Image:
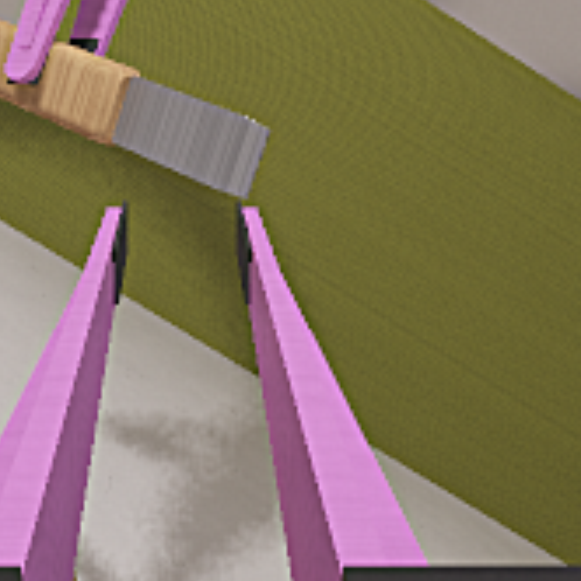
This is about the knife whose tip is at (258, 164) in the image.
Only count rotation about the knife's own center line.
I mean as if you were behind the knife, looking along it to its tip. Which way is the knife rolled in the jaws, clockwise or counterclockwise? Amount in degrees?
Clockwise, 20°

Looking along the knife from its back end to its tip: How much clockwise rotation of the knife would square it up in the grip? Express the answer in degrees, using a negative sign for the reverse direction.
-20

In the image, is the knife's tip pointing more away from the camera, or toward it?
Toward

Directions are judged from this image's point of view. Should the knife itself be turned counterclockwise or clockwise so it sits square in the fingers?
Clockwise
